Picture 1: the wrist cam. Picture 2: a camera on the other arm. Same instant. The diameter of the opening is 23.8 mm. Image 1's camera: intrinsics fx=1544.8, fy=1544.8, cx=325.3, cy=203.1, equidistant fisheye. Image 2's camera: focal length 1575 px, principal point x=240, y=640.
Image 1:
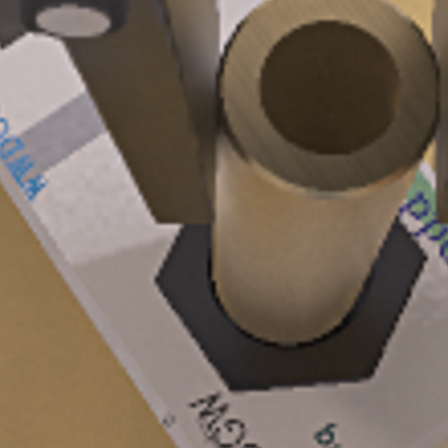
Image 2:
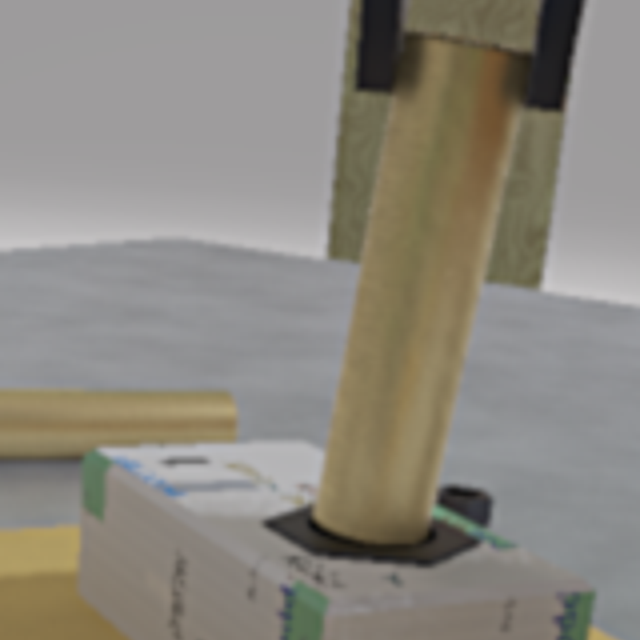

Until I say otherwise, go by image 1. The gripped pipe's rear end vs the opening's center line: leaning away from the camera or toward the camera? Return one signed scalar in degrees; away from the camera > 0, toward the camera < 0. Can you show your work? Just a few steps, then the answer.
Leading end at x=287, y=271
50 mm back along its center line: x=308, y=179
If it were straight, that would be at x=267, y=156
The difference has a component of 29.0 px toward the camera
At about 8.54 px/mm, that's 29.0 / 8.54 = 3.4 mm
Its rear end leans asin(3.4 / 50) = 4° that way, so its leading end points away from the camera
Final answer: -4
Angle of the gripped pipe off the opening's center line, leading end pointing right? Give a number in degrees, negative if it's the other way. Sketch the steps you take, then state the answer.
Leading end at x=287, y=271
50 mm back along its center line: x=308, y=179
If it were straight, that would be at x=267, y=156
The difference has a component of 37.0 px right
At about 9.02 px/mm, that's 37.0 / 9.02 = 4.1 mm
Its rear end leans asin(4.1 / 50) = 5° that way, so its leading end points left
Final answer: -5
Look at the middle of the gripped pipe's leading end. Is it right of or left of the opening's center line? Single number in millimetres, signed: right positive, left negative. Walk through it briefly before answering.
Leading end at x=287, y=271, opening at x=290, y=267
Gap along the axis ≈ 1.3 mm
Pushed straight in, it lands at x=287, y=273
Its miss has a component of 3.7 px left
Scale that way ≈ 6.99 px/mm
Offset = 3.7 / 6.99 = 0.5 mm
Final answer: -0.5
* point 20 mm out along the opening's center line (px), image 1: x=283, y=228
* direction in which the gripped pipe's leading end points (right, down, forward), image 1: [-0.07, 0.25, 0.97]
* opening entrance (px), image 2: x=372, y=528
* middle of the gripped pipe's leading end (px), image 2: x=370, y=522
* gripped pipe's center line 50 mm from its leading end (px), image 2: x=427, y=243
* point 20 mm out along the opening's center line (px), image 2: x=383, y=419
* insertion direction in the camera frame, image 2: [-0.08, 0.94, 0.34]
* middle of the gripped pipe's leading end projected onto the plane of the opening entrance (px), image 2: x=369, y=529
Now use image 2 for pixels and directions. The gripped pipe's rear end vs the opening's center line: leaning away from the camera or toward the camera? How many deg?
toward, 3 degrees
